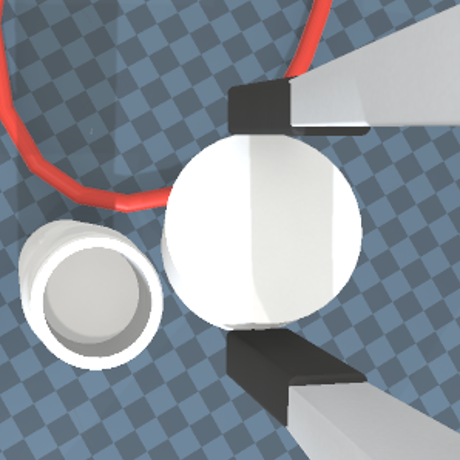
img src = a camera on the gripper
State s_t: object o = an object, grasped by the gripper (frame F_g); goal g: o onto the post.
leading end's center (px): (245, 247)
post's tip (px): (97, 302)
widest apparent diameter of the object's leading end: 172 px
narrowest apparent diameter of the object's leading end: 163 px
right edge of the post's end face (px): (161, 301)
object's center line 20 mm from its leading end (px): (260, 228)
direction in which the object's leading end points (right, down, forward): [0.05, 0.27, 0.96]
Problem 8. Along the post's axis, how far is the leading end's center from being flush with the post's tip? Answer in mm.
Unclear from nearly end-on: probably 0 to 17 mm. A side view would settle it.
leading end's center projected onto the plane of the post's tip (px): (237, 245)
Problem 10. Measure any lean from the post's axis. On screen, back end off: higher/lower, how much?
Higher, 12°
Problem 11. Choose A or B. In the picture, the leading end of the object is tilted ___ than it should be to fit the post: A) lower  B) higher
A
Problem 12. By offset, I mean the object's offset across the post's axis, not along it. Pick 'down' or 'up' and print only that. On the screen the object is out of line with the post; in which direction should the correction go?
down
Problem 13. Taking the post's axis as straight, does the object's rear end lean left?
yes
